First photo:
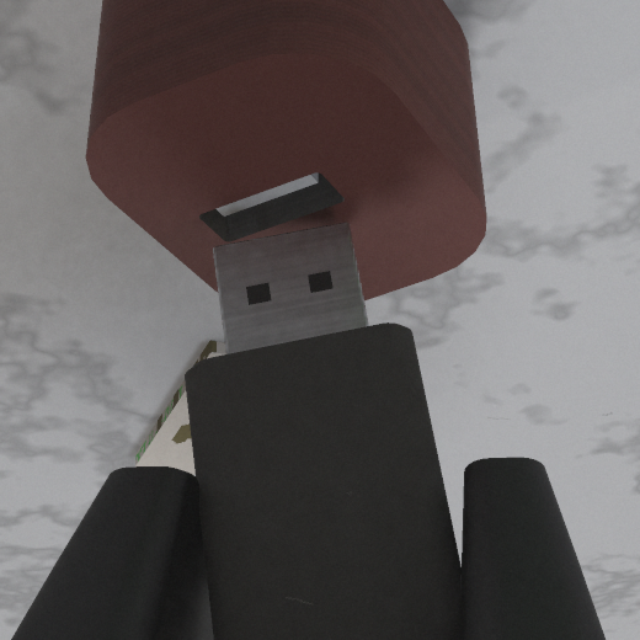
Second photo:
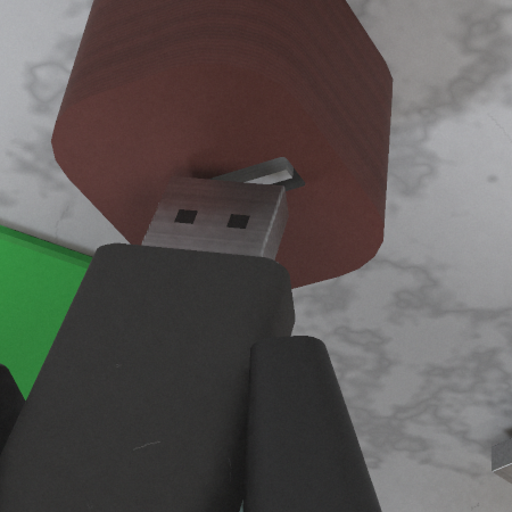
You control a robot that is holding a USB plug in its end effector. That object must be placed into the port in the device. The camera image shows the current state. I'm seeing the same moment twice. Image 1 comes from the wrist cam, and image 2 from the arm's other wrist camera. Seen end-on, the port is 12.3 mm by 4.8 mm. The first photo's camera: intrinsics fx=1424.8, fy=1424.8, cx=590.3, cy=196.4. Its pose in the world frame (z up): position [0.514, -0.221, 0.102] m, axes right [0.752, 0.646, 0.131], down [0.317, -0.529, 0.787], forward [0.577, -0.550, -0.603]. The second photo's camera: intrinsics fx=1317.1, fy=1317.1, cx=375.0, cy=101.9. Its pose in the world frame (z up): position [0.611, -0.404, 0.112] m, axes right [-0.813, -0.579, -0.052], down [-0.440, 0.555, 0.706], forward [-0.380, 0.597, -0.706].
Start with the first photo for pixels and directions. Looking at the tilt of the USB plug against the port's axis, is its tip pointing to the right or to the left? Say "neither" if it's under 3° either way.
left
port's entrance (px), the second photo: (244, 186)
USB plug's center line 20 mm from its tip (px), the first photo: (317, 450)
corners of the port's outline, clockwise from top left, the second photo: (181, 187), (284, 155), (307, 185), (205, 214)
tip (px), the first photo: (284, 245)
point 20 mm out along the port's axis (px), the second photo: (217, 347)
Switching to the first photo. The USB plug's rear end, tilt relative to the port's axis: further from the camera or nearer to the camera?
further
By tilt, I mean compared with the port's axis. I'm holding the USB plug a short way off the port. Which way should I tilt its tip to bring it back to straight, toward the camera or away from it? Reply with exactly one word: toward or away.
away
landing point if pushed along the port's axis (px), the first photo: (284, 219)
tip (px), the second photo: (230, 195)
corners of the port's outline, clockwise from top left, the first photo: (196, 215), (319, 171), (346, 200), (226, 243)
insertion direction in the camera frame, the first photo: [-0.13, -0.79, 0.60]
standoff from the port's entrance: 3 mm
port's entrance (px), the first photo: (271, 208)
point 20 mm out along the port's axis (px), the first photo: (270, 403)
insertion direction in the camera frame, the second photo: [0.05, -0.71, 0.71]
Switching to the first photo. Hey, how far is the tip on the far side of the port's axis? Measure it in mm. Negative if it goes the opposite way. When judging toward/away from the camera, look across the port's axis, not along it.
2
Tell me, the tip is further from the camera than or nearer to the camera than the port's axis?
further
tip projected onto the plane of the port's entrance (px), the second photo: (233, 174)
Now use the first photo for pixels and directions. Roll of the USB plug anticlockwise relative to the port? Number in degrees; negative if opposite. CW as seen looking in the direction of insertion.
-23
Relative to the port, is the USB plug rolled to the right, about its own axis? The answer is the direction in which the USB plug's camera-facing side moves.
yes
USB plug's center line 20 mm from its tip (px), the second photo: (172, 348)
